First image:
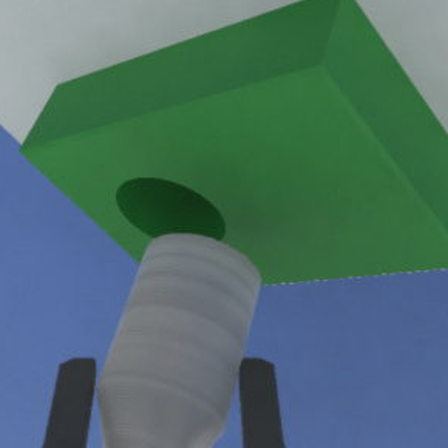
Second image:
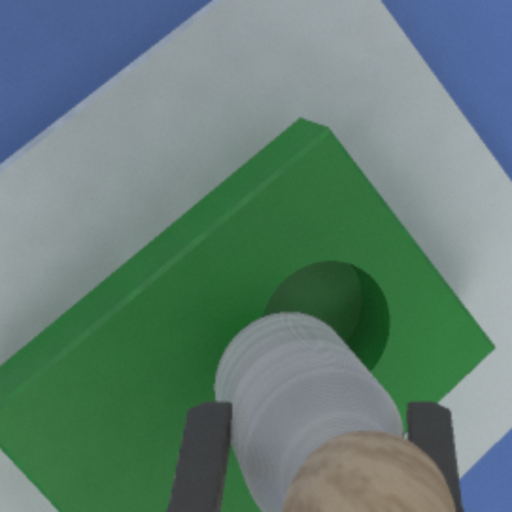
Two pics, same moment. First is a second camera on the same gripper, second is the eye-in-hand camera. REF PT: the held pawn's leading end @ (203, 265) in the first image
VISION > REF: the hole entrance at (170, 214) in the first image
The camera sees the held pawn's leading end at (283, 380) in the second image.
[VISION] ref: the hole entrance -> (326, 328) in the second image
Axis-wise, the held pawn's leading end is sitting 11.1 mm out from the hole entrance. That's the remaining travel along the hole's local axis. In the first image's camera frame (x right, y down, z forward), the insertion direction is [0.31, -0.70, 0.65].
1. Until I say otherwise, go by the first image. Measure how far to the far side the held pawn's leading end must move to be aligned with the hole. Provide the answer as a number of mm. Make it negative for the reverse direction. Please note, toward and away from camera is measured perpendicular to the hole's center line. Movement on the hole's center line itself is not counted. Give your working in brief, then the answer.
The first image: leading end at (203, 265), hole at (170, 214)
The second image: leading end at (283, 380), hole at (326, 328)
Let g be the gap along the axis, d the offset away from the first image's camera, and s the offset to the right in the first image
s ≈ 9.4 mm
In the first image it looks 6.4 mm out along the axis: 0.86 g + 0.51 d - 0.02 s = 6.4
In the second image it looks -10.4 mm across the axis (right is positive): 0.81 d - 0.58 s = -10.4
Solving: g = 11.3 mm, d = -6.1 mm
=> 6.1
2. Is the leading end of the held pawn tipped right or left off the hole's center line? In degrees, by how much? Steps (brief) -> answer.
Leading end at (203, 265)
30 mm back along its center line: (154, 426)
If it were straight, that would be at (147, 424)
The difference has a component of 7.7 px right
At about 6.24 px/mm, that's 7.7 / 6.24 = 1.2 mm
Its tail end leans asin(1.2 / 30) = 2° that way, so its leading end points left
=> left, 2 deg
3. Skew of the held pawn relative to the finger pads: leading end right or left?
right
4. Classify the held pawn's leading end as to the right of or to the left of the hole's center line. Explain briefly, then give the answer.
Leading end at (203, 265), hole at (170, 214)
Gap along the axis ≈ 11.1 mm
Pushed straight in, it lands at (220, 216)
Its miss has a component of 48.1 px right
Scale that way ≈ 5.09 px/mm
Offset = 48.1 / 5.09 = 9.4 mm
=> right
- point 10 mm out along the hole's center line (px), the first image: (153, 256)
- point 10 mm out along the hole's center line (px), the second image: (344, 345)
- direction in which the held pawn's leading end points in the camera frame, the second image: [-0.27, -0.02, 0.96]
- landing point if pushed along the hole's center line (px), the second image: (267, 358)
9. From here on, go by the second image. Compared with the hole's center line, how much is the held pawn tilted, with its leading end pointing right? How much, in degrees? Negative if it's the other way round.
2
